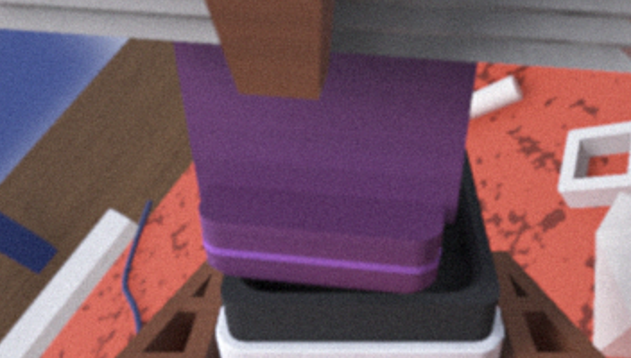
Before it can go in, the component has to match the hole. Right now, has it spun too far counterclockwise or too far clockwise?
clockwise
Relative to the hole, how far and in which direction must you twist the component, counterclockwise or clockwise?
Twist it 7° counterclockwise.
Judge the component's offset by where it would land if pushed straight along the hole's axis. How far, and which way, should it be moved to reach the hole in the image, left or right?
3.9 mm right
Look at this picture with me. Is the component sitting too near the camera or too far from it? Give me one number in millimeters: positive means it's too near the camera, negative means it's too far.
+2.3 mm
